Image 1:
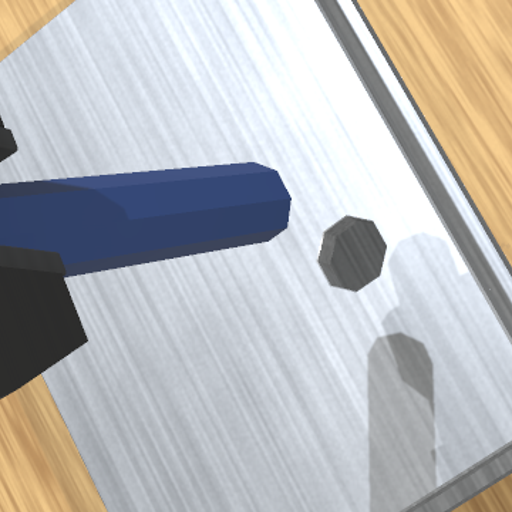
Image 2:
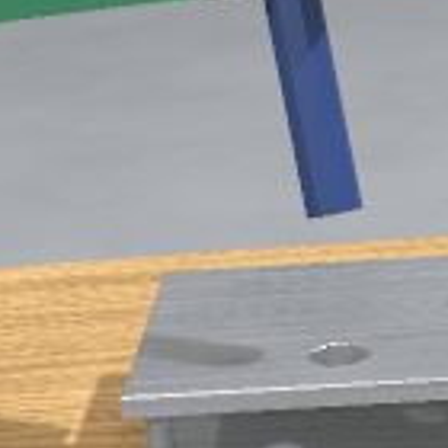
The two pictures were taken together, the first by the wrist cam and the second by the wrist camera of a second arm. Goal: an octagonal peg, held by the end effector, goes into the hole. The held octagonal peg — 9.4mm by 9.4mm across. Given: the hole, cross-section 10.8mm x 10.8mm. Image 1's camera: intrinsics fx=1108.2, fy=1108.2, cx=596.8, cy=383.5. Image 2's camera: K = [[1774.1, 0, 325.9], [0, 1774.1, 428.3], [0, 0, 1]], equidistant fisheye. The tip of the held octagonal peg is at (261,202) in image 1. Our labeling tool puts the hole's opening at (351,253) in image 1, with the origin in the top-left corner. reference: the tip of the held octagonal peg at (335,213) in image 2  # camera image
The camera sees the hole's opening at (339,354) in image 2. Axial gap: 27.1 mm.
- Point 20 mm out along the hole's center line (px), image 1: (279,230)
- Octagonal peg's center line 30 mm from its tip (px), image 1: (59,228)
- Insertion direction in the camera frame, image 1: [0.27, 0.04, 0.96]
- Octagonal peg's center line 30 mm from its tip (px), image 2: (301,45)
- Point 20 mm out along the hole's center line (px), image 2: (331,248)
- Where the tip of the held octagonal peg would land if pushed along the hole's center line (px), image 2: (345,359)
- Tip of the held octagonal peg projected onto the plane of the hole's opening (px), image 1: (361,237)

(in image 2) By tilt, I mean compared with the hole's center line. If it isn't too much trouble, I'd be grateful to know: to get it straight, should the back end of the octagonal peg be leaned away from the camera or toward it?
Toward

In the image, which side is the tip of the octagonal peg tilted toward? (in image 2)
Right

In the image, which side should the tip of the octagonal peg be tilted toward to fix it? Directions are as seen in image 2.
Left

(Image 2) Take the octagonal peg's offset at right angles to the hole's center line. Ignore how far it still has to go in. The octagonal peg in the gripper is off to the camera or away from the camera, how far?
To the camera, 2.6 mm.

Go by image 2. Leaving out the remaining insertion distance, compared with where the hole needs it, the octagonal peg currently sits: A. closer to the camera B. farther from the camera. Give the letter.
A

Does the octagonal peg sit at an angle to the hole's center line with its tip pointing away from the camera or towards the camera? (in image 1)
Towards

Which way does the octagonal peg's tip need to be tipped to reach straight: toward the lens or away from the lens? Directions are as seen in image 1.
Away from the lens, by 6°.
